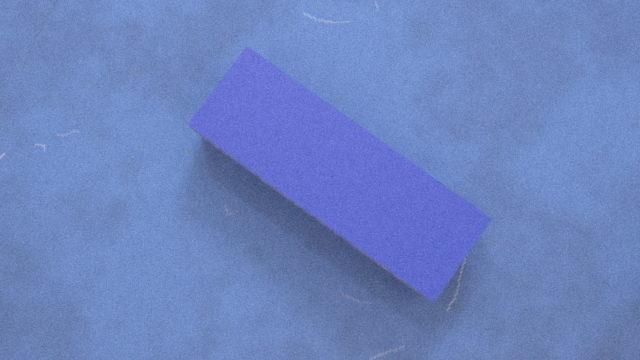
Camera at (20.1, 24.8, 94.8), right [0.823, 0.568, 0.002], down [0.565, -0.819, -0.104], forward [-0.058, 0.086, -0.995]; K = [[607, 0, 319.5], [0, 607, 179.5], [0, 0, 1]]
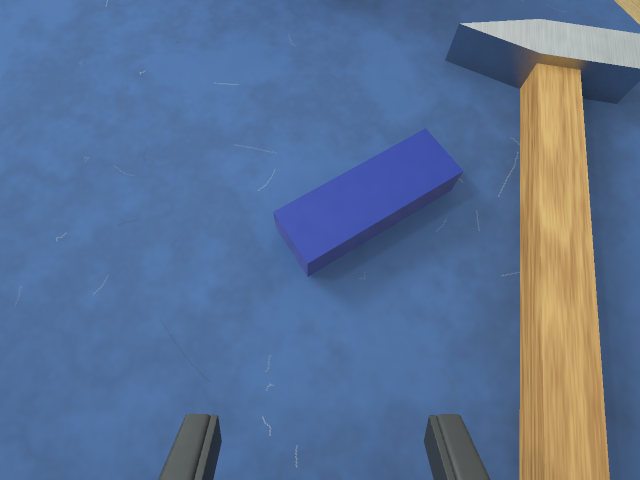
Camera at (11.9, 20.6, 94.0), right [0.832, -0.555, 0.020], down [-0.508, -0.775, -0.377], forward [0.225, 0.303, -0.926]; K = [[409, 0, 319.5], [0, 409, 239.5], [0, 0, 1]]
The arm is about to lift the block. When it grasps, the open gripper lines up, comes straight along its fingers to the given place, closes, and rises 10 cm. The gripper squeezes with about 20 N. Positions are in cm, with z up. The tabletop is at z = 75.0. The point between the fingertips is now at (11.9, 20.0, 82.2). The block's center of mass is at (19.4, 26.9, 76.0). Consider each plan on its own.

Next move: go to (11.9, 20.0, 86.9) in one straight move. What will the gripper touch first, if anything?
Nothing

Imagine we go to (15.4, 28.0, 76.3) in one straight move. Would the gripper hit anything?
Yes.

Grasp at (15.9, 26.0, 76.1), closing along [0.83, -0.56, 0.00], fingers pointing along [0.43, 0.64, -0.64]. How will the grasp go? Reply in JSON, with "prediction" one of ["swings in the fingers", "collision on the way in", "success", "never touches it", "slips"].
{"prediction": "slips"}

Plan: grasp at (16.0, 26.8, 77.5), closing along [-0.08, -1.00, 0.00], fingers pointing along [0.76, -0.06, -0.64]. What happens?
The fingers miss it, and close on air.

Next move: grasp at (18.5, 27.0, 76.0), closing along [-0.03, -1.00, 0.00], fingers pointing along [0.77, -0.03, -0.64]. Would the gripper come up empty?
No

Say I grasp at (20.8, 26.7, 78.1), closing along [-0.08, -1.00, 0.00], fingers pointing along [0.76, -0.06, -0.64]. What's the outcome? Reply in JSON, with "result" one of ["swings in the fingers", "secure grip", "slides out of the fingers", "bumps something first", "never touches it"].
{"result": "never touches it"}

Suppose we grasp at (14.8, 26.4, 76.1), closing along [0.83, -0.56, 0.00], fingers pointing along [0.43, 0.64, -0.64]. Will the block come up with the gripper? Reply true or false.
false

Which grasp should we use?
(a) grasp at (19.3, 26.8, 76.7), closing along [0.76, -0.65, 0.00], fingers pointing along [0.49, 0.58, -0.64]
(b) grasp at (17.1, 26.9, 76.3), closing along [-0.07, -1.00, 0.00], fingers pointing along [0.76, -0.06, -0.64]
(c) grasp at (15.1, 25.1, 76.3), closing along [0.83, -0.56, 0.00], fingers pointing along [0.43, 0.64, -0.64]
(b)

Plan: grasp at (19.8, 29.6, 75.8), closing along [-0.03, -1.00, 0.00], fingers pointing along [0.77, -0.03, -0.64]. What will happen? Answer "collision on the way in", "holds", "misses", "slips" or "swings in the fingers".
collision on the way in

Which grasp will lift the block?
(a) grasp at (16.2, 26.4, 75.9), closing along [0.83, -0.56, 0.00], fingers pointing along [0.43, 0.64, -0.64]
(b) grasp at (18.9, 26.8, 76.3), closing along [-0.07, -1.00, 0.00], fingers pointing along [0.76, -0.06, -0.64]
(b)

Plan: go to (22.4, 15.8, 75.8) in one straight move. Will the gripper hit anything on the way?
Yes.

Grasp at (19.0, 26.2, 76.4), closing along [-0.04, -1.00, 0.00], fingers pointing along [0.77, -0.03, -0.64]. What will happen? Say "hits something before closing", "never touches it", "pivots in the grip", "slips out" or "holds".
holds
